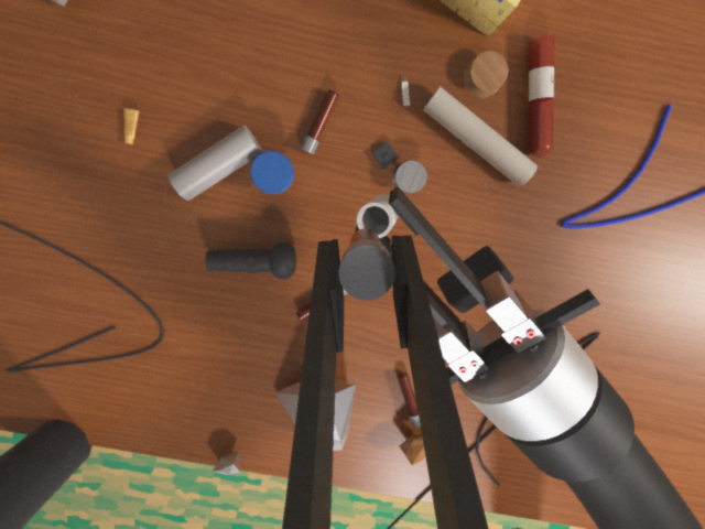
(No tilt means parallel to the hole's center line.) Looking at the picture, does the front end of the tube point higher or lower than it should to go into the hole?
lower
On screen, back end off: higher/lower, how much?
Higher, 5.7°
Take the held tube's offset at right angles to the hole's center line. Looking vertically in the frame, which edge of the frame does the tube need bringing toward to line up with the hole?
The top edge
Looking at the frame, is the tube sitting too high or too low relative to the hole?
Too low
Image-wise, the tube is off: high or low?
Low
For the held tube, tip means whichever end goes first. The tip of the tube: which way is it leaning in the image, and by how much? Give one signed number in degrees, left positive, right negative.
10.8°
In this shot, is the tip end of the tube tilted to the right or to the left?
It's tilted to the left.
